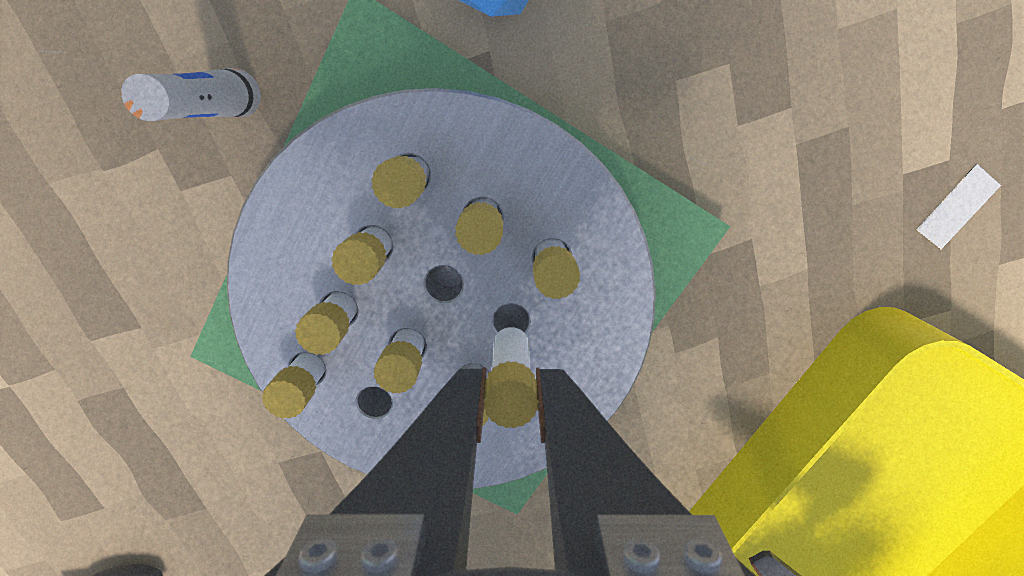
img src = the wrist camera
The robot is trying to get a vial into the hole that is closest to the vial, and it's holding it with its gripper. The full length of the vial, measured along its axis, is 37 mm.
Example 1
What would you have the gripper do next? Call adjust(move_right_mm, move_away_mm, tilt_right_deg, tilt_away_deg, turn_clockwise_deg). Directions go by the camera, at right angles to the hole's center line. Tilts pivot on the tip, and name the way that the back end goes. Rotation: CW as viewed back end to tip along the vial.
adjust(0.0, 0.0, 0, 0, 0)
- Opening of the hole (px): (511, 321)
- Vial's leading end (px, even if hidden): (511, 342)
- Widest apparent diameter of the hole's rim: 36 px
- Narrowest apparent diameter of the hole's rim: 33 px
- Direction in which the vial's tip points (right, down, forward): [0.00, -0.32, 0.95]
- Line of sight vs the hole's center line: 22°
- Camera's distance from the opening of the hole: 18.5 cm
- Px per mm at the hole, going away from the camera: 2.7
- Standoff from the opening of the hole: 16.9 mm
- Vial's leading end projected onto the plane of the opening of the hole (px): (511, 321)
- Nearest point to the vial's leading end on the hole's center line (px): (511, 342)
